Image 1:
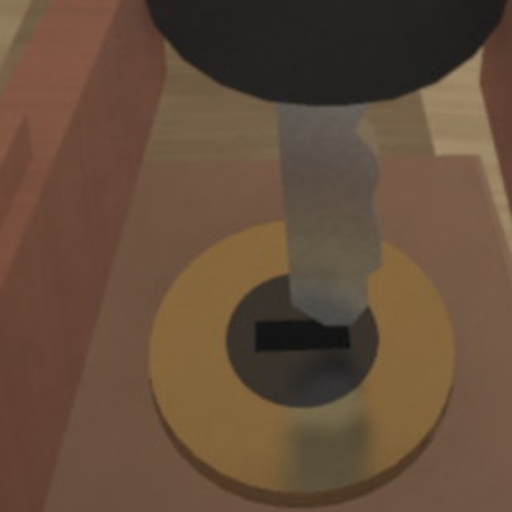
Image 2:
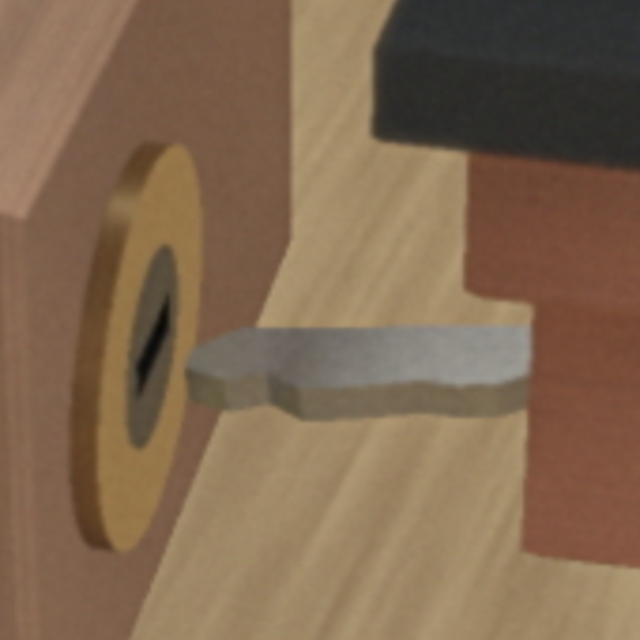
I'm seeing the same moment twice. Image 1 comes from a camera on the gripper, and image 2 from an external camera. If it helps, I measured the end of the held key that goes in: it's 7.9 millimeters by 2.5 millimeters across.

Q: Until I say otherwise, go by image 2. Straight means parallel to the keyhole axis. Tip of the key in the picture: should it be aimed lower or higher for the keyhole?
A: higher

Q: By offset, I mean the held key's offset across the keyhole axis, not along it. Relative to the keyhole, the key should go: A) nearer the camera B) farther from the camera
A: B

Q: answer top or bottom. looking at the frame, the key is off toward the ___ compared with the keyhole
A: bottom

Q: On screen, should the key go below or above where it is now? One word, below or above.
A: above
